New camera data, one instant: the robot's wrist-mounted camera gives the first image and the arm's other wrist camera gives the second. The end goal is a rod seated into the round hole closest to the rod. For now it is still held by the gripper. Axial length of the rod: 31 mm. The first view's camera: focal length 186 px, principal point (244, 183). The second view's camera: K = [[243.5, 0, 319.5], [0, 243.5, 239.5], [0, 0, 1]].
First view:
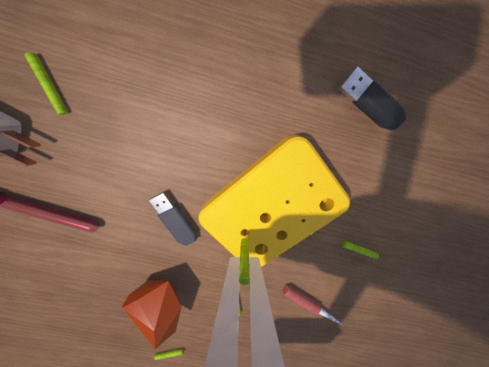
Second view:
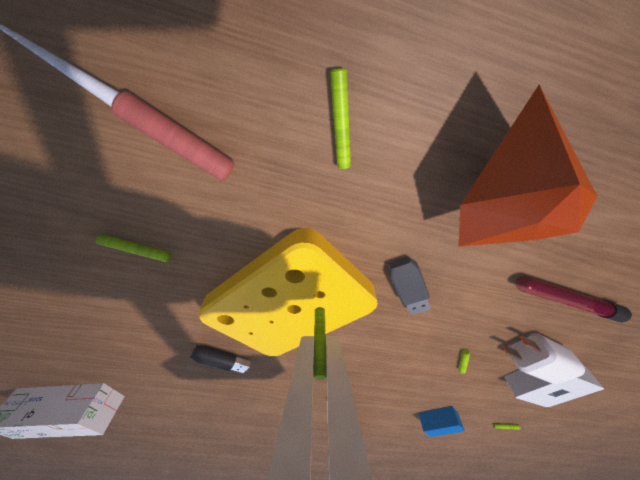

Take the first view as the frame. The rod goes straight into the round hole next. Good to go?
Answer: Yes. It's lined up and straight, so slide it straight in.
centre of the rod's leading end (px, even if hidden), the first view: (244, 241)
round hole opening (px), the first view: (244, 232)
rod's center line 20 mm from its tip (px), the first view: (244, 265)
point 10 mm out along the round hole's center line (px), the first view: (244, 242)
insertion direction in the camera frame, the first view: [0.00, -0.35, 0.94]
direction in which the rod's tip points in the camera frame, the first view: [0.00, -0.35, 0.94]
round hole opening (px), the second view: (319, 295)
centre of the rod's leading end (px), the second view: (319, 309)
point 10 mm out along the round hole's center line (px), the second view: (319, 312)
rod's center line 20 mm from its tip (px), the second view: (319, 350)
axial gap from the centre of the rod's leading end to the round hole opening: 8.6 mm
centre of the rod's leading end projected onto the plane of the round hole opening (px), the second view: (319, 295)
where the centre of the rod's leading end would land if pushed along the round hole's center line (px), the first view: (244, 232)
